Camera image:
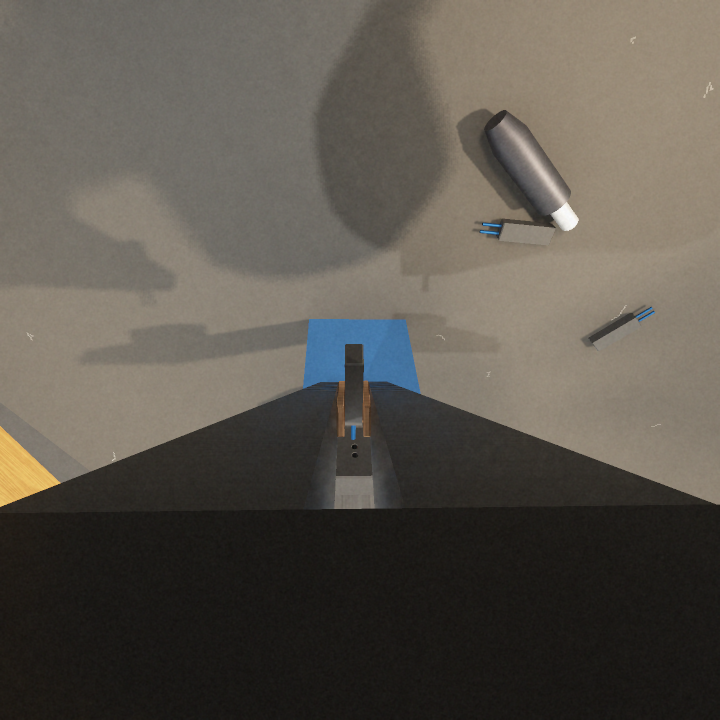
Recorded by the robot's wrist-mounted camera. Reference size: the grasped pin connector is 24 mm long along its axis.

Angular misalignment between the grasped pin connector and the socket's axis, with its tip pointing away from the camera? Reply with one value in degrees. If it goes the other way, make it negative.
1
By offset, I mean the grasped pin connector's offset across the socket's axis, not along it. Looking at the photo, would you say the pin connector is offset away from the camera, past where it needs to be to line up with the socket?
No
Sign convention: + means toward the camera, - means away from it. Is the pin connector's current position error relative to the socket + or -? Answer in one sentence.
The error is +.
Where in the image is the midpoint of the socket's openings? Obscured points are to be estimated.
[354, 450]
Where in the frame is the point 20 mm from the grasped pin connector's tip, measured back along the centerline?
[354, 368]
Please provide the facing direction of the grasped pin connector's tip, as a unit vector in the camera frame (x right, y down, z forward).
[-0.02, 0.75, 0.67]
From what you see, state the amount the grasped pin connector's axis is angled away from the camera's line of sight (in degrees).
39°
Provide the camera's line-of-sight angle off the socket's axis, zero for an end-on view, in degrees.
38°
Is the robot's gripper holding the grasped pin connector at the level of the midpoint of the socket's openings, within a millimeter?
no
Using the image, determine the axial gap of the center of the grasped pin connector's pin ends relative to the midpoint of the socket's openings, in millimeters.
9.4 mm
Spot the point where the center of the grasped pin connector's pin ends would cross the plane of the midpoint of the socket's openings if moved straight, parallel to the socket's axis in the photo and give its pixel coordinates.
[352, 459]
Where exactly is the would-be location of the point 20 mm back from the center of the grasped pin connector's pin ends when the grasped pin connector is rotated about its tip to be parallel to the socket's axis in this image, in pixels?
[355, 366]
